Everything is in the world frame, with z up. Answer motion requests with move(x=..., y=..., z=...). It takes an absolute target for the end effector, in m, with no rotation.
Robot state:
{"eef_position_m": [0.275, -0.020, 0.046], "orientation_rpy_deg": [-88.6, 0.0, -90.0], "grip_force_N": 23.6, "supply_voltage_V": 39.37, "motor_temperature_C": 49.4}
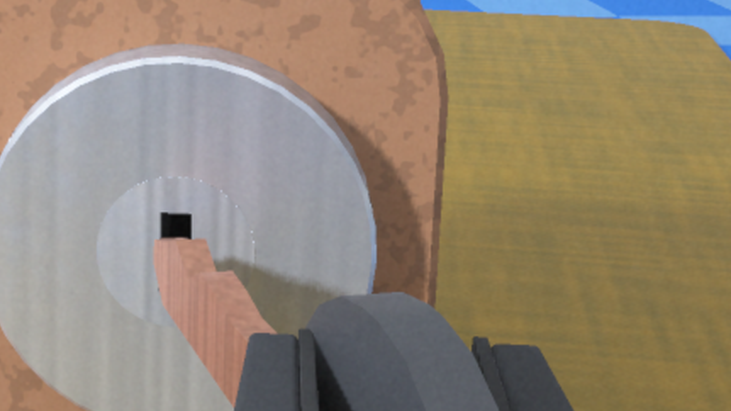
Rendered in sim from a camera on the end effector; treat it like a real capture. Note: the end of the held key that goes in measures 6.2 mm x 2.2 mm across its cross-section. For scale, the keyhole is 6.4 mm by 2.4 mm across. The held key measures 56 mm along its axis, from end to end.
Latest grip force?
23.6 N

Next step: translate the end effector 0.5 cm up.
move(x=0.275, y=-0.020, z=0.051)
